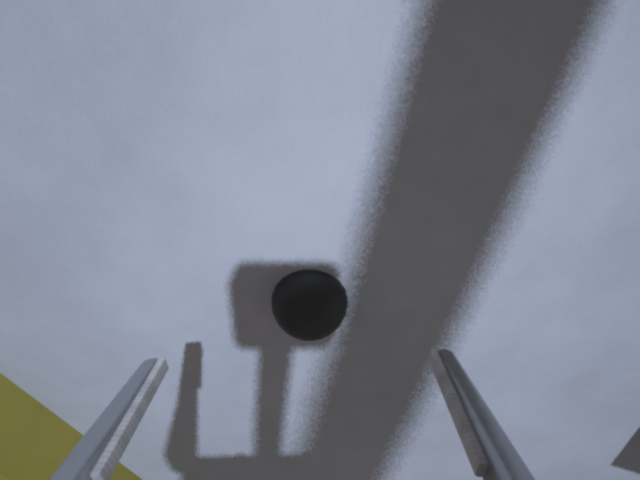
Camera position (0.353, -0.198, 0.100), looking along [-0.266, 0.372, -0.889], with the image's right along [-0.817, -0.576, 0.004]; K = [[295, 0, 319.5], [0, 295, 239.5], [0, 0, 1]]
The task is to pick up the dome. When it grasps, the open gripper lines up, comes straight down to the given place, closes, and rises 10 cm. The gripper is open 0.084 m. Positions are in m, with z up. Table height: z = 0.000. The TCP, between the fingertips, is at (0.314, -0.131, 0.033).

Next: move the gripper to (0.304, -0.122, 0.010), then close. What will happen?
It slips out as the fingers close.
